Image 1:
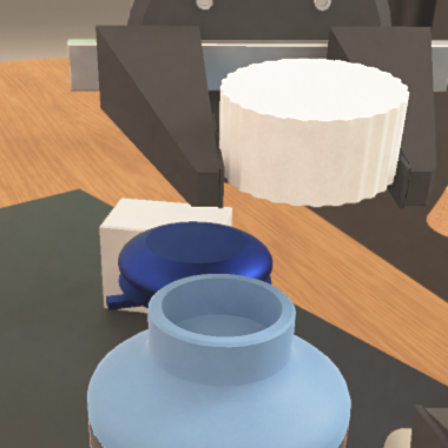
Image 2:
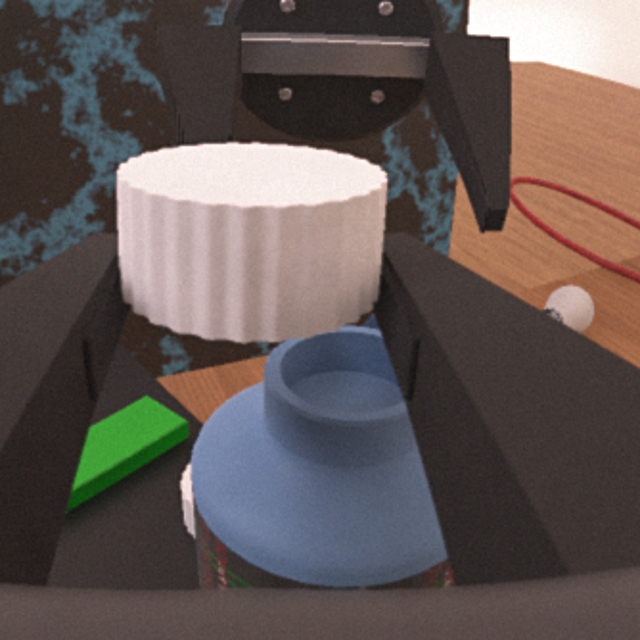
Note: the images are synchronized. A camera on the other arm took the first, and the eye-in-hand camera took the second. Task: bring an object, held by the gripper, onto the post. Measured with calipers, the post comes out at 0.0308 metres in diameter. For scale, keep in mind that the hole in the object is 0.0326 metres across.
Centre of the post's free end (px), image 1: [221, 305]
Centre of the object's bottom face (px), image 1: [306, 166]
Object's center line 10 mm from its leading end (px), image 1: [310, 119]
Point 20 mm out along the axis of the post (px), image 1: [225, 215]
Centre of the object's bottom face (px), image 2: [249, 283]
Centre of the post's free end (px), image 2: [350, 368]
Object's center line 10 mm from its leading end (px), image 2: [251, 215]
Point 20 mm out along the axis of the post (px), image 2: [358, 268]
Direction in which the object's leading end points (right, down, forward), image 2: [-0.02, 0.97, 0.24]
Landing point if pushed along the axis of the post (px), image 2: [250, 421]
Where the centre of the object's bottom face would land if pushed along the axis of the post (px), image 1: [295, 274]
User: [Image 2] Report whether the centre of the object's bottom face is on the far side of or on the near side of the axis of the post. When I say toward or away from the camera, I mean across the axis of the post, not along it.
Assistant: Near side
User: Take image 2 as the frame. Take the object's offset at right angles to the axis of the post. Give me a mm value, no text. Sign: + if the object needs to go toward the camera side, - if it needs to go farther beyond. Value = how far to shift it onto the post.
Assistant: -15.9
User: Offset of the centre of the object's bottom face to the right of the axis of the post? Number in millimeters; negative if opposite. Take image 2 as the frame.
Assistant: -16.4
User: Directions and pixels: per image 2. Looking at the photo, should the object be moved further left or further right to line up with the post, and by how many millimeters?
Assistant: Further right, 16.4 mm
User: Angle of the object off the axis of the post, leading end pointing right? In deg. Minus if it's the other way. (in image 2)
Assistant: -1
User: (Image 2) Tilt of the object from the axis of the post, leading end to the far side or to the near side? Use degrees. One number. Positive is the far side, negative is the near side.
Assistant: -6
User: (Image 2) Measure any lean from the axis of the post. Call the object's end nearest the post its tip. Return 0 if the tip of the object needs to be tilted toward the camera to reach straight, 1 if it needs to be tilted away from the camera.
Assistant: 1
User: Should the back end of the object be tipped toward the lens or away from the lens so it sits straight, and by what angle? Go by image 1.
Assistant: Away from the lens, 6°
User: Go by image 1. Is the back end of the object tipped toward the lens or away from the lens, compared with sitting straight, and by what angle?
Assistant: Toward the lens, 6°
